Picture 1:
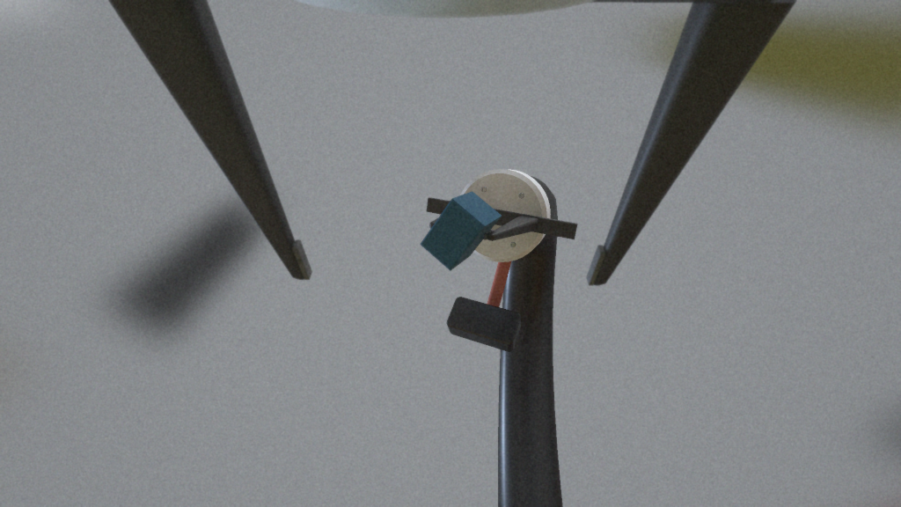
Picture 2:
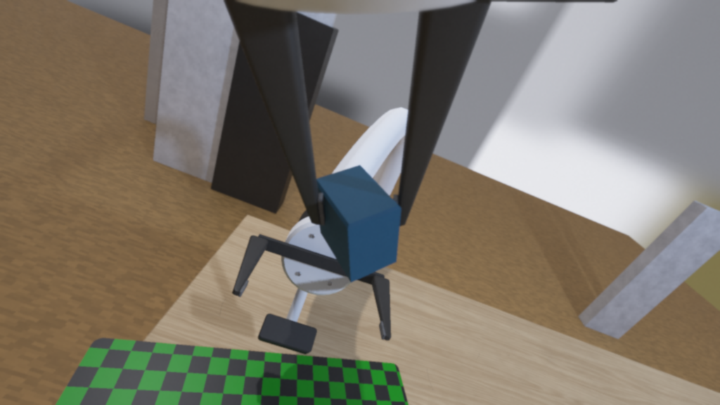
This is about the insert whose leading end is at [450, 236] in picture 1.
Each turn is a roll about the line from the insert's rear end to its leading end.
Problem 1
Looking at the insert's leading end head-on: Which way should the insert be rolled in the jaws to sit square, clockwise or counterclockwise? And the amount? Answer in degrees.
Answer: counterclockwise, 30°
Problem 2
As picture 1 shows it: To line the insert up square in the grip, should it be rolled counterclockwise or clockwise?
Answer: counterclockwise
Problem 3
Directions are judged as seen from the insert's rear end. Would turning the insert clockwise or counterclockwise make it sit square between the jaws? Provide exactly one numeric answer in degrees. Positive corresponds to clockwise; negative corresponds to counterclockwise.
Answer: 30
